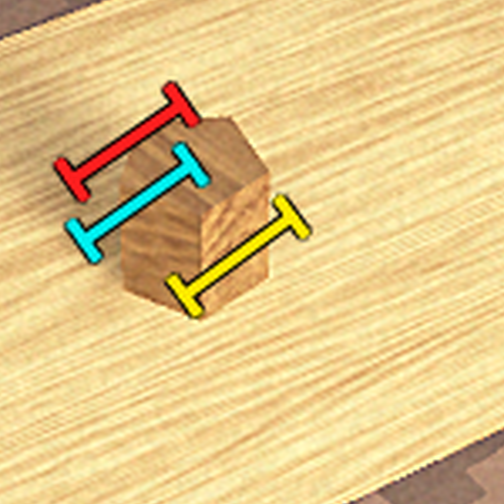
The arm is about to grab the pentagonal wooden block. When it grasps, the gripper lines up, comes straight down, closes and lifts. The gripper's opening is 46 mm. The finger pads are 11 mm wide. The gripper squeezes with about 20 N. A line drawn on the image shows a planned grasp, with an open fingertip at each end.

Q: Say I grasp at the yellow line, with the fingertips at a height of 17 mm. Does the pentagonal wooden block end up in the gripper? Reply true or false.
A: true
